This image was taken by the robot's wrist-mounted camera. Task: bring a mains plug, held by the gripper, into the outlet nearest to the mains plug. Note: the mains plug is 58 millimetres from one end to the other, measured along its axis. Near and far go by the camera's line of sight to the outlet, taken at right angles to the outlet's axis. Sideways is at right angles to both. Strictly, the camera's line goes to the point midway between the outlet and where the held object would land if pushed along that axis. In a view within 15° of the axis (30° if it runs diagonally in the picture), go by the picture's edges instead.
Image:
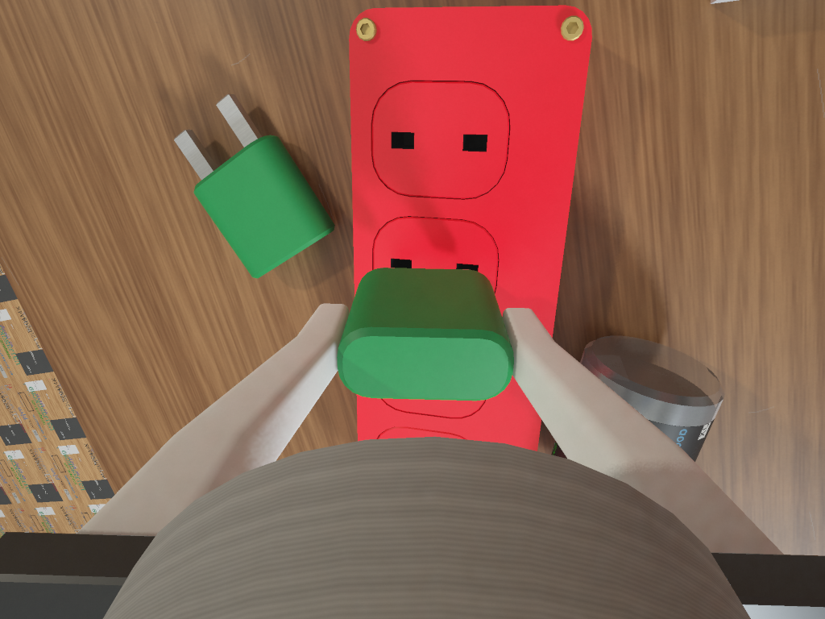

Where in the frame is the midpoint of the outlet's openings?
(433, 268)
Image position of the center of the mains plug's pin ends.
(425, 273)
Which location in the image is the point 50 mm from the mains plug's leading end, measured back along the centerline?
(425, 350)
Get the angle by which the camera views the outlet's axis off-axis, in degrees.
19°
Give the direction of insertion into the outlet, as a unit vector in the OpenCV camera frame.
[0.20, -0.35, 0.91]
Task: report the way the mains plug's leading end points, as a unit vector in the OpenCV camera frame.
[0.02, -0.41, 0.91]
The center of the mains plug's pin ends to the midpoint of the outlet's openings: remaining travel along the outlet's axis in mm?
7.1 mm
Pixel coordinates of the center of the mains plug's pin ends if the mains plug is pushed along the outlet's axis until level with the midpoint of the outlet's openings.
(428, 267)
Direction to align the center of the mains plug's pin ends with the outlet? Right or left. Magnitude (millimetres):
Right, 1.5 mm
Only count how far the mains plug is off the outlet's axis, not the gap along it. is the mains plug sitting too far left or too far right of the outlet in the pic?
too far left
